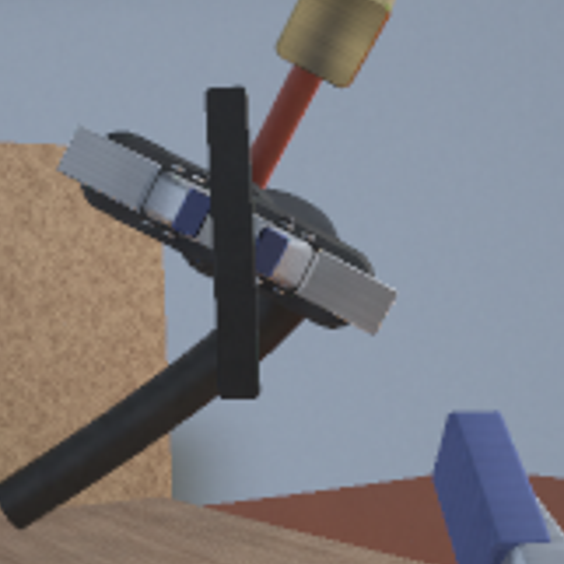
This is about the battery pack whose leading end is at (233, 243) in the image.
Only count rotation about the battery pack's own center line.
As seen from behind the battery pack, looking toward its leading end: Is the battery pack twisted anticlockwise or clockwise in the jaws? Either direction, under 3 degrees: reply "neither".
clockwise
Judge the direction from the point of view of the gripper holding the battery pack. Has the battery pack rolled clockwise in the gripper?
yes
